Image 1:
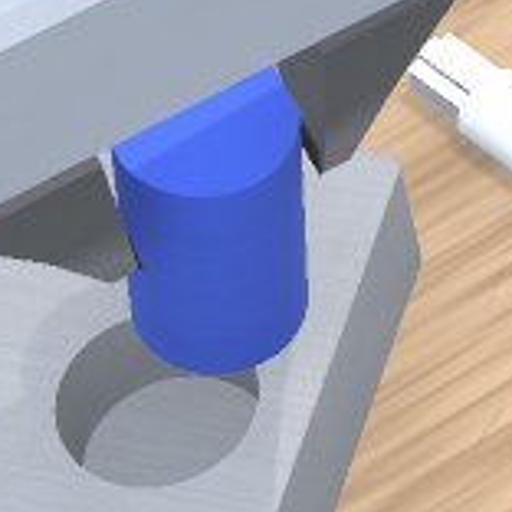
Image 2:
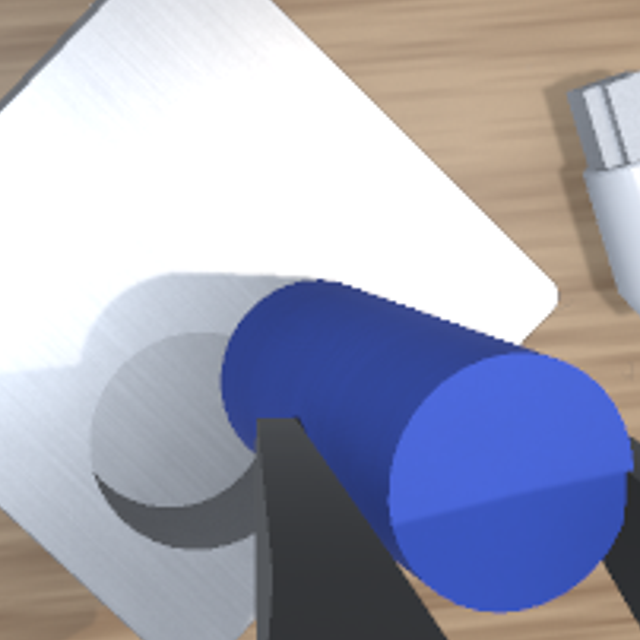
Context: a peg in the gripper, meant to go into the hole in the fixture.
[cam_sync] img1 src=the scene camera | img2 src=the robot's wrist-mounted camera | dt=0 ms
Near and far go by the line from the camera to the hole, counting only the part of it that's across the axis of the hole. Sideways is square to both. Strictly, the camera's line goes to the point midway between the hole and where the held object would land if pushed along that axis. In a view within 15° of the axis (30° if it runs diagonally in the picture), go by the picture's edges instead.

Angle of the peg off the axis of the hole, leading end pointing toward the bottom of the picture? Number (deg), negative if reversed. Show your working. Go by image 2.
Leading end at [313, 376]
50 mm back along its center line: [479, 466]
If it were straight, that would be at [434, 453]
The difference has a component of 13.8 px toward the bottom of the picture
At about 8.08 px/mm, that's 13.8 / 8.08 = 1.7 mm
Its back end leans asin(1.7 / 50) = 2° that way, so its leading end points toward the top of the picture
Final answer: -2
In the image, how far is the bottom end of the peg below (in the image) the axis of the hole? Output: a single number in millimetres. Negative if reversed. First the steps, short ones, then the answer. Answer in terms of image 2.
Leading end at [313, 376], hole at [199, 441]
Gap along the axis ≈ 2.9 mm
Pushed straight in, it lands at [308, 372]
Its miss has a component of 67.5 px toward the top of the picture
Scale that way ≈ 6.14 px/mm
Offset = 67.5 / 6.14 = 11.0 mm
Final answer: -11.0
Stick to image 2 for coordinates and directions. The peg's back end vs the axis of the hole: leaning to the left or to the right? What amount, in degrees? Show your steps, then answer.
Leading end at [313, 376]
50 mm back along its center line: [479, 466]
If it were straight, that would be at [434, 453]
The difference has a component of 46.6 px to the right
At about 8.02 px/mm, that's 46.6 / 8.02 = 5.8 mm
Its back end leans asin(5.8 / 50) = 7° that way, so its leading end points to the left
Final answer: 7° right
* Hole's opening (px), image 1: [157, 398]
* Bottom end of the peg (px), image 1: [219, 299]
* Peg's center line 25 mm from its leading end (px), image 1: [213, 224]
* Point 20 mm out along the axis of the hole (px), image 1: [136, 343]
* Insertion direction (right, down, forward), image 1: [-0.06, 0.55, 0.83]
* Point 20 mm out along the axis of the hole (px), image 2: [227, 474]
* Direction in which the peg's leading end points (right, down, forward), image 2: [-0.17, -0.10, 0.98]
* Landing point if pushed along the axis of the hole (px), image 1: [222, 307]
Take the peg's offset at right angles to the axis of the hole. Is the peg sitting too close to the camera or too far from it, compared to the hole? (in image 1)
Too far
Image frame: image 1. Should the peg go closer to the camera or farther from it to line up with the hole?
Closer
